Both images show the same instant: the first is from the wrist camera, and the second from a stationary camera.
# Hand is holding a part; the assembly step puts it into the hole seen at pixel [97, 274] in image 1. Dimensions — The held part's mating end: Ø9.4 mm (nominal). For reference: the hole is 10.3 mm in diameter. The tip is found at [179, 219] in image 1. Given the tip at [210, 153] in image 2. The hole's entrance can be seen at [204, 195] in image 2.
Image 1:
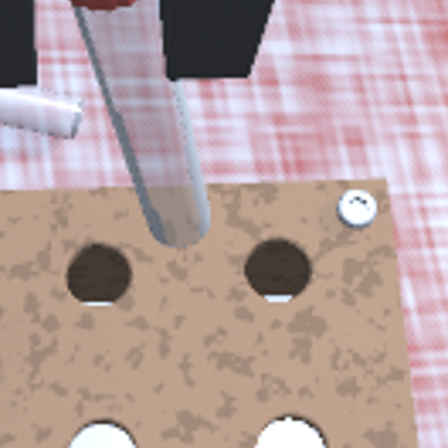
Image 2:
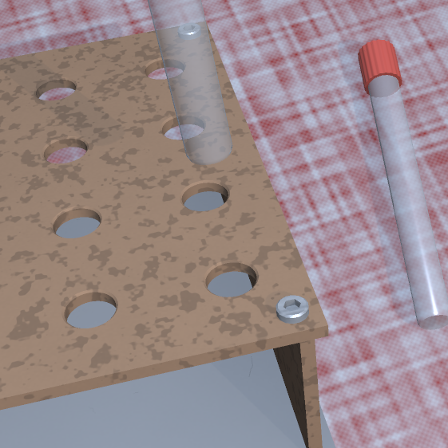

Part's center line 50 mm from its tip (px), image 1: [143, 89]
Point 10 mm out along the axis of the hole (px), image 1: [95, 251]
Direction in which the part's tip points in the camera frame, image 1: [0.15, 0.39, 0.91]
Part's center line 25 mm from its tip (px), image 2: [183, 37]
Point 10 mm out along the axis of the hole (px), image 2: [199, 158]
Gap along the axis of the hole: 19.5 mm
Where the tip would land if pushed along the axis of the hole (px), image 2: [221, 229]
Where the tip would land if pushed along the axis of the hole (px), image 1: [177, 264]
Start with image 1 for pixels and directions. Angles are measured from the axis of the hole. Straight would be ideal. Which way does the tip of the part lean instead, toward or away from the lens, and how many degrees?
Away from the lens, 4°
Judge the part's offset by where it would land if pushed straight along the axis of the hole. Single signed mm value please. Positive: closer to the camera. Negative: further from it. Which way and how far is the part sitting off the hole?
-1.3
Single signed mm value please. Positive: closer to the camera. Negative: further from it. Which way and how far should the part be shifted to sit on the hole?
1.3
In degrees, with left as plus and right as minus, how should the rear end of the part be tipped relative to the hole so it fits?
-6°
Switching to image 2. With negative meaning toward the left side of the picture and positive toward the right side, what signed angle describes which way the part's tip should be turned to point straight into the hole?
-4°
